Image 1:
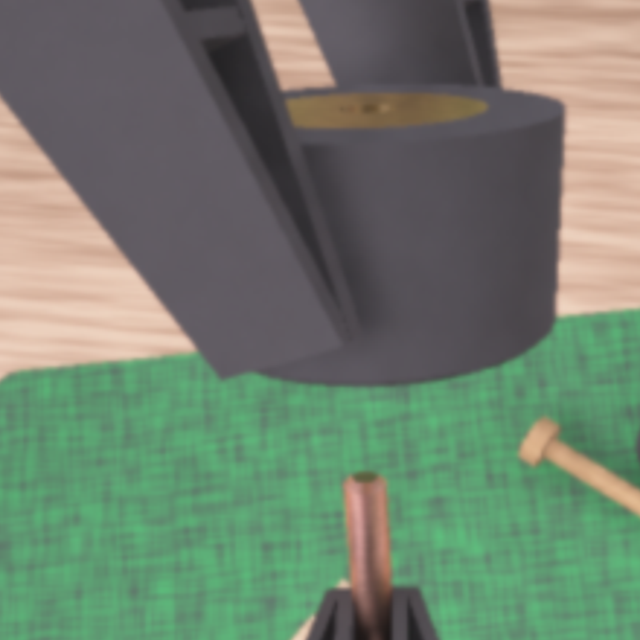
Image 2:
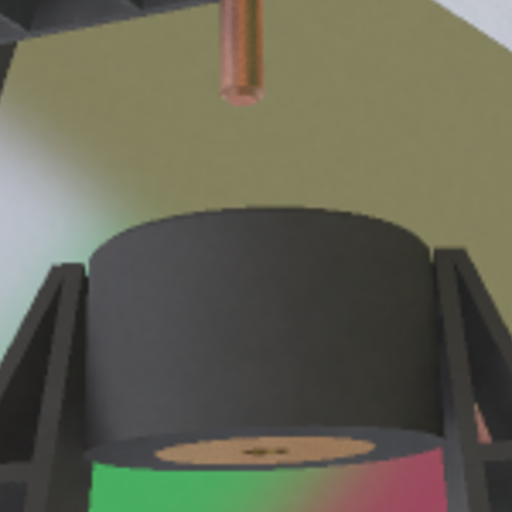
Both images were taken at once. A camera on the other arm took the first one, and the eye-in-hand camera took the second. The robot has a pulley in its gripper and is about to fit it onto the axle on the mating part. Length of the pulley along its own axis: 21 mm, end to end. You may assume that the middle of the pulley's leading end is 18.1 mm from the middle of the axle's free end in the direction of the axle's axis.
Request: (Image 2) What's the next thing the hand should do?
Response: Shift the pulley 1.7 mm to the left and 1.8 mm nearer to the camera. Then slide it straight on.
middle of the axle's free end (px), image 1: (364, 477)
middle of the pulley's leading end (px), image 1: (378, 321)
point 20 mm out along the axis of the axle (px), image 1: (354, 306)
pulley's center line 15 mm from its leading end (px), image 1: (371, 173)
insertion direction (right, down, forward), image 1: [0.02, 0.86, 0.51]
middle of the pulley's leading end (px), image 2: (261, 258)
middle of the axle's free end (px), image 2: (242, 101)
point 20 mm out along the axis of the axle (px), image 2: (245, 271)
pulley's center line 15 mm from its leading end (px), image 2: (264, 395)
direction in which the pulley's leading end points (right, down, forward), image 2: [-0.04, -0.94, 0.35]
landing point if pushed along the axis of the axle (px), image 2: (258, 107)
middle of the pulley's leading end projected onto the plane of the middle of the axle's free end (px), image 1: (386, 473)
